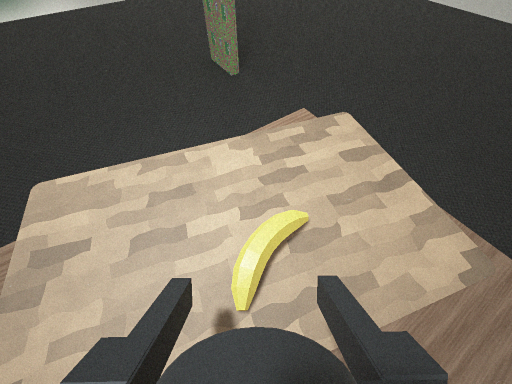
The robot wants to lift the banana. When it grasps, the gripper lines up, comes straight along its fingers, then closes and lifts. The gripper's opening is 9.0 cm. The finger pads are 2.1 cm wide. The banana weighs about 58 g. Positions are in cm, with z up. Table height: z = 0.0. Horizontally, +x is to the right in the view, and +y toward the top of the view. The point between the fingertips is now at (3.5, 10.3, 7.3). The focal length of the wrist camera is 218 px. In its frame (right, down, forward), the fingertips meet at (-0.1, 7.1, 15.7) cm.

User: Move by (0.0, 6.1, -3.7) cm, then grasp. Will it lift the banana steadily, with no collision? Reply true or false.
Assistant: false

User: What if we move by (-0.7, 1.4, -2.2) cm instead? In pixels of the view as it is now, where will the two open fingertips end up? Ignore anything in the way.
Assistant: (193, 278) and (300, 276)
